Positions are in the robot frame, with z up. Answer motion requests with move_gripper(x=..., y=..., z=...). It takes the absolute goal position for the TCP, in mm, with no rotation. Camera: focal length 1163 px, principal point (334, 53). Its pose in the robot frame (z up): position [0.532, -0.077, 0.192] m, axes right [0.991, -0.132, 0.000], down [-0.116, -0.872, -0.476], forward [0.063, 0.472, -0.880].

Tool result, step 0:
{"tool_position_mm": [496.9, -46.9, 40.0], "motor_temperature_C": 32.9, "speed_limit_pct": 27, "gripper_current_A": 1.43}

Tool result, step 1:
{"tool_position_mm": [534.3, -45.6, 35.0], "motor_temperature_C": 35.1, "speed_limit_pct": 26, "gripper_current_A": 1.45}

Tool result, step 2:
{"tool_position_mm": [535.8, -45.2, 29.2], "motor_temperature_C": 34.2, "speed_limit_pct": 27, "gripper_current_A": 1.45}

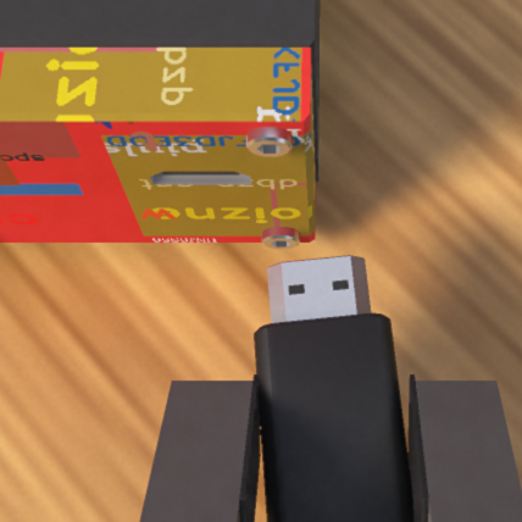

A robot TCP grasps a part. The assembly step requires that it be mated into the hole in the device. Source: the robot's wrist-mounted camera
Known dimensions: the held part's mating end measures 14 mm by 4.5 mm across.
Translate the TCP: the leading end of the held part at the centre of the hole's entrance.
move_gripper(x=520.7, y=-31.2, z=32.0)

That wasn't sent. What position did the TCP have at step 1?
[534.3, -45.6, 35.0]
